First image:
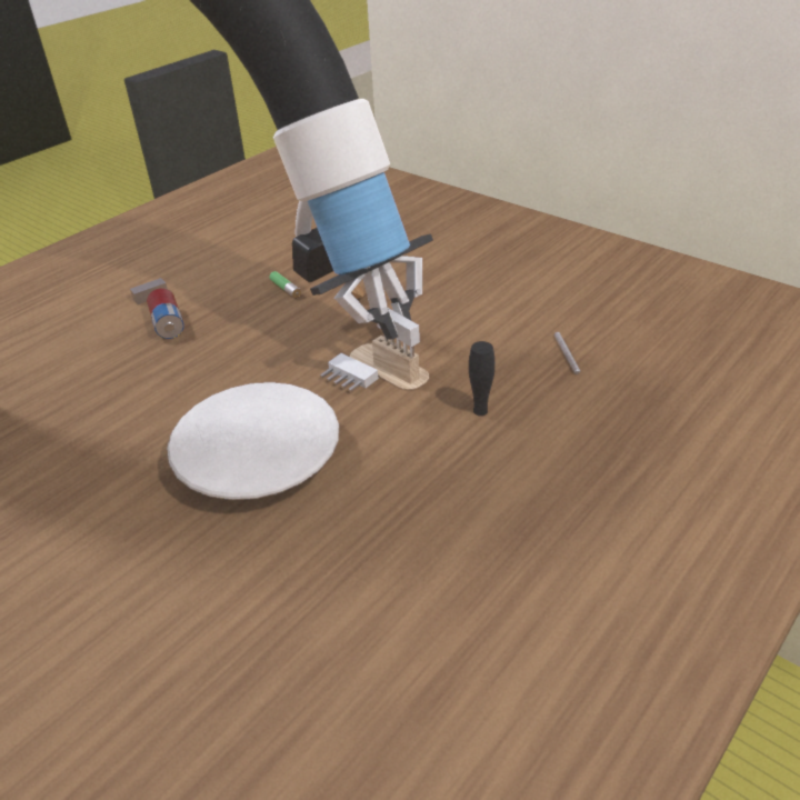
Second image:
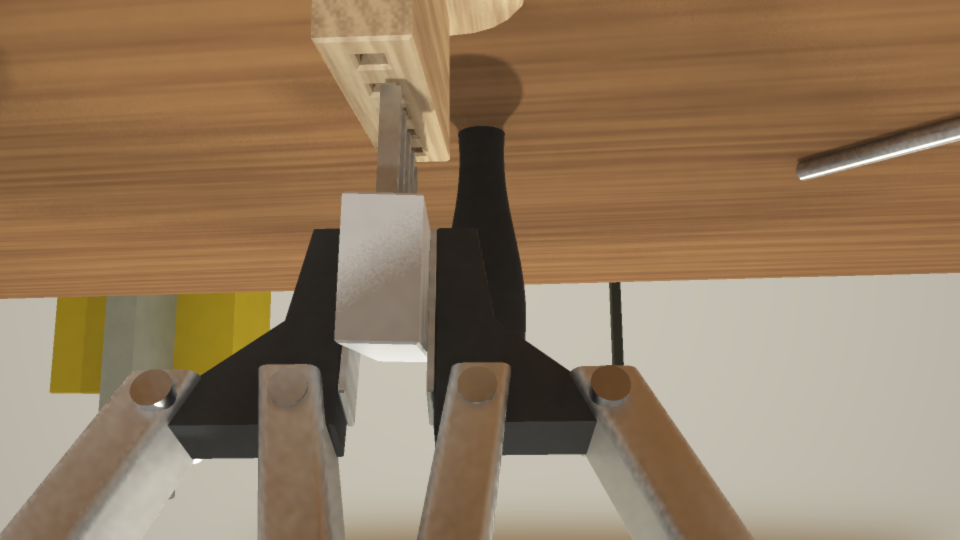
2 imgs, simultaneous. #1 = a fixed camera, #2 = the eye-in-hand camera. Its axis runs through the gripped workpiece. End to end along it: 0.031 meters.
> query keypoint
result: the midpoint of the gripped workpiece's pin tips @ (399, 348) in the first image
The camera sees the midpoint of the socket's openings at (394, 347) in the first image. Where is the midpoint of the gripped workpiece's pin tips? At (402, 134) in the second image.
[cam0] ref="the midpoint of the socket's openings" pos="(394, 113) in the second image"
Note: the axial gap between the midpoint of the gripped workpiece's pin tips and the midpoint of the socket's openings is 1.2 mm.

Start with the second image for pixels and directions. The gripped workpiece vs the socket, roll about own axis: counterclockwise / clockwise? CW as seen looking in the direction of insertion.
Clockwise

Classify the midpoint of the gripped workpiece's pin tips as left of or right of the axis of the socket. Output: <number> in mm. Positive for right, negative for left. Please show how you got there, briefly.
Leading end at (402, 134), socket at (394, 113)
Gap along the axis ≈ 1.2 mm
Pushed straight in, it lands at (402, 126)
Its miss has a component of 7.9 px right
Scale that way ≈ 7.35 px/mm
Offset = 7.9 / 7.35 = 1.1 mm
So: 1.1

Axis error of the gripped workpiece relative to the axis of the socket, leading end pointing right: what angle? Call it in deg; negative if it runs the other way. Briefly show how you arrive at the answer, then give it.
Leading end at (402, 134)
30 mm back along its center line: (393, 350)
If it were straight, that would be at (400, 350)
The difference has a component of 6.9 px left
At about 7.55 px/mm, that's 6.9 / 7.55 = 0.9 mm
Its back end leans asin(0.9 / 30) = 2° that way, so its leading end points right
So: 2

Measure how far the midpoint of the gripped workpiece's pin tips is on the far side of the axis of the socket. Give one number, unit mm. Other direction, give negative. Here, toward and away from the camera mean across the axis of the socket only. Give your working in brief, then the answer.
The second image: leading end at (402, 134), socket at (394, 113)
The first image: leading end at (399, 348), socket at (394, 347)
Let g be the gap along the axis, d the offset away from the second image's camera, and s the offset to the right in the second image
s ≈ 1.1 mm
In the second image it looks 2.8 mm out along the axis: 0.93 g + 0.36 d = 2.8
In the first image it looks -0.9 mm out along the axis: 0.82 g - 0.47 d + 0.33 s = -0.9
Solving: g = 1.2 mm, d = 4.7 mm
So: 4.7

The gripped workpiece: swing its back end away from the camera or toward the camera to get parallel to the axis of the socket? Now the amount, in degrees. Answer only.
0 degrees
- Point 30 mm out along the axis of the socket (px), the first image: (393, 316)
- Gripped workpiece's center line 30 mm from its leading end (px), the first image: (396, 318)
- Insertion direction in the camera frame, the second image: [-0.01, -0.99, 0.17]
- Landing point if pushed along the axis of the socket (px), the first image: (399, 349)
